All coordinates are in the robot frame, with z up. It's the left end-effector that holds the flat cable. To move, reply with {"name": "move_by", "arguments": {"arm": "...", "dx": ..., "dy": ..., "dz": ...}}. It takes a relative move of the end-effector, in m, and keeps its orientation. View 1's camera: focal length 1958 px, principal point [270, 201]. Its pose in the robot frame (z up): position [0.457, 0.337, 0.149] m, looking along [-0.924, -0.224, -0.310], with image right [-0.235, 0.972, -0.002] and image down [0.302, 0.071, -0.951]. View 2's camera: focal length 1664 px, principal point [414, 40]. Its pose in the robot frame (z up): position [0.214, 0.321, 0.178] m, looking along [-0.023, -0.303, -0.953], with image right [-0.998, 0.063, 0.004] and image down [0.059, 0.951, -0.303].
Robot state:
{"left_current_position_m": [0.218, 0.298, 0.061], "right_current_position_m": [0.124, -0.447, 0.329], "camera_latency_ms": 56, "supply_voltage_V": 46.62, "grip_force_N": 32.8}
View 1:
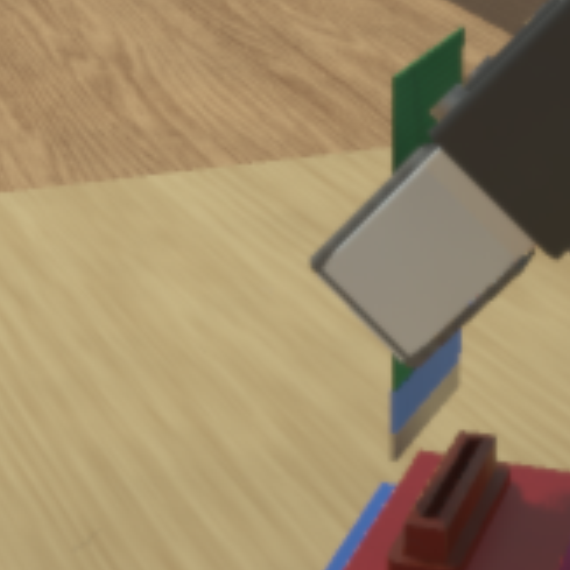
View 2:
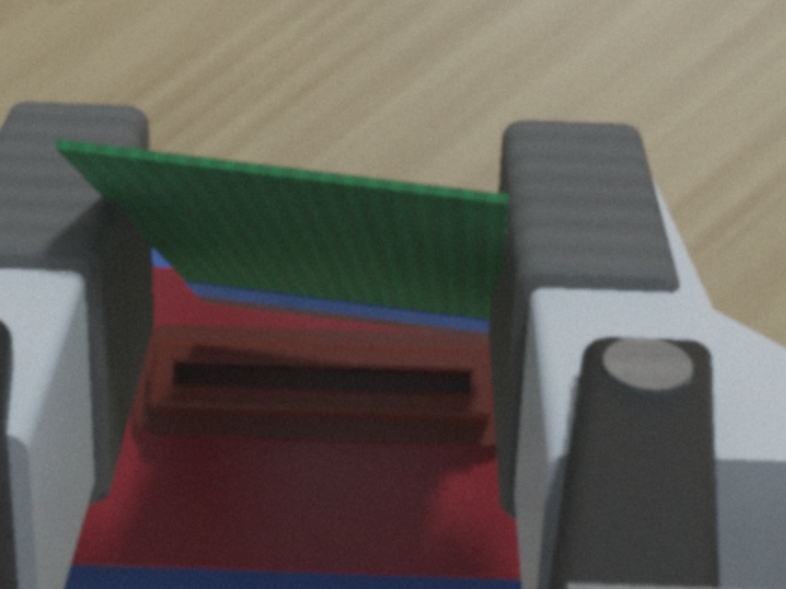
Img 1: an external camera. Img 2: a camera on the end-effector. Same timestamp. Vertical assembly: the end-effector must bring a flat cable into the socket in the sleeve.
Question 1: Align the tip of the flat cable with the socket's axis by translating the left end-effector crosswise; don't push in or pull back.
{"name": "move_by", "arguments": {"arm": "left", "dx": 0.003, "dy": 0.004, "dz": 0.000}}

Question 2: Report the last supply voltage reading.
46.62 V

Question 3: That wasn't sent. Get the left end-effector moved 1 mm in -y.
{"name": "move_by", "arguments": {"arm": "left", "dx": 0.000, "dy": -0.001, "dz": 0.000}}
